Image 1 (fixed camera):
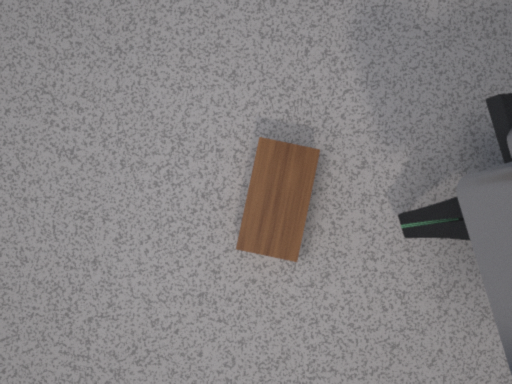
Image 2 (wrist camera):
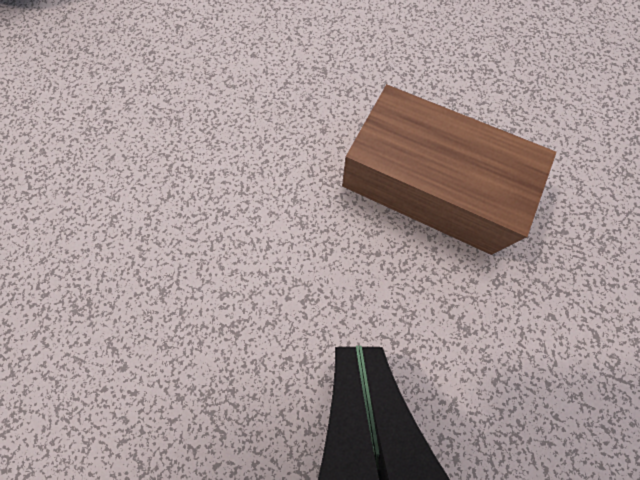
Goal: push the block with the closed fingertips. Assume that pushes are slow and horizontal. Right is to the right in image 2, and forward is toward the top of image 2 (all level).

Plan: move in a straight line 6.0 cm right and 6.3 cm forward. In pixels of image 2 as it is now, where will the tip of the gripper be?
(525, 159)

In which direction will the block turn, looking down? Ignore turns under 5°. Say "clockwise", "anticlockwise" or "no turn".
anticlockwise
